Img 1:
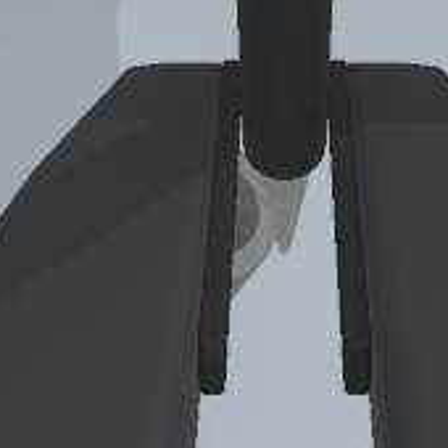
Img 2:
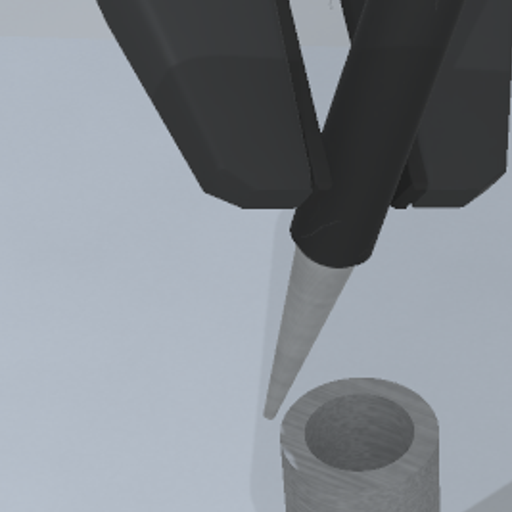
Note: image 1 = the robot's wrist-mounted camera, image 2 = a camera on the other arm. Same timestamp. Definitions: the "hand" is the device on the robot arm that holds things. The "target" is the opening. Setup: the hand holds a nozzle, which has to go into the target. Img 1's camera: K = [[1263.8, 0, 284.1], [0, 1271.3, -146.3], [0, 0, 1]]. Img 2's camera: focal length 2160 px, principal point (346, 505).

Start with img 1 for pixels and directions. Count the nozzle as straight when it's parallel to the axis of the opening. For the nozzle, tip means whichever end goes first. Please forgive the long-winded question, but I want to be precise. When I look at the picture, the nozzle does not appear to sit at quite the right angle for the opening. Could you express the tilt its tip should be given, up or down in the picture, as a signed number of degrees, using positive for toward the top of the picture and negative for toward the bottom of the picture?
+3°
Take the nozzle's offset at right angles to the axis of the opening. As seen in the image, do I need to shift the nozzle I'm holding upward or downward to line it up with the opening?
upward
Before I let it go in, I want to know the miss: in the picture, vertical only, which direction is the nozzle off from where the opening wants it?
Down
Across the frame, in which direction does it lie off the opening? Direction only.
right
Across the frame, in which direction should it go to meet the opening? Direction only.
left
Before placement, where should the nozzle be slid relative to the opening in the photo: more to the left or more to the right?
It should be slid more to the left.
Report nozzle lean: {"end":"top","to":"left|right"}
{"end":"top","to":"left"}
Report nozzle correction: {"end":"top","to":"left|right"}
{"end":"top","to":"right"}
